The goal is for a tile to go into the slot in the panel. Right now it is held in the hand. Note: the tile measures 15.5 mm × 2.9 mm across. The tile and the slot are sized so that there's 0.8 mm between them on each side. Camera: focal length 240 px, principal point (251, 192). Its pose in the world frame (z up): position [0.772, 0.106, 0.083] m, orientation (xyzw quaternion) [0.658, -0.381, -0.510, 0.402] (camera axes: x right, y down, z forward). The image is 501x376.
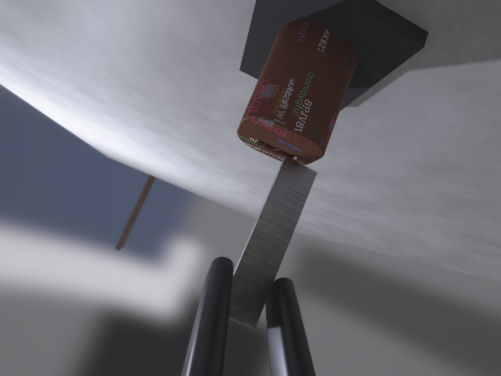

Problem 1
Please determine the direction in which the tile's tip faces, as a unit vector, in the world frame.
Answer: [-0.04, -0.05, -1.00]

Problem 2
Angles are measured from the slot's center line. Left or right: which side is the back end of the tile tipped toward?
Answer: Left

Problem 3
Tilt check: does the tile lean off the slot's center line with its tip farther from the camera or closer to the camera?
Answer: Farther

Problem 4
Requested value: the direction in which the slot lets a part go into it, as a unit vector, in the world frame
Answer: [0.00, 0.00, -1.00]

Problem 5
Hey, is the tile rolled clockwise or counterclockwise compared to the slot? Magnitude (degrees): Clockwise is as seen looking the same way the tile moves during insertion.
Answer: 0°

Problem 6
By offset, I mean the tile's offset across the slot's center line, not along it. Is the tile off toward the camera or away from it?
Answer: away

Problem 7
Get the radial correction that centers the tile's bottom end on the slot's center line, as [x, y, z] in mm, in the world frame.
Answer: [-0.4, 12.0, 0.0]
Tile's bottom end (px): (300, 164)
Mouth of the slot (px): (276, 150)
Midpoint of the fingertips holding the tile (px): (249, 281)
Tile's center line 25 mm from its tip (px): (278, 217)
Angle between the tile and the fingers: 60°
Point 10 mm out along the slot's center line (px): (268, 171)
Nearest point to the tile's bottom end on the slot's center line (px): (275, 153)
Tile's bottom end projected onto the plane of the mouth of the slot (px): (301, 161)
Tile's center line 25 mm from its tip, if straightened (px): (280, 219)
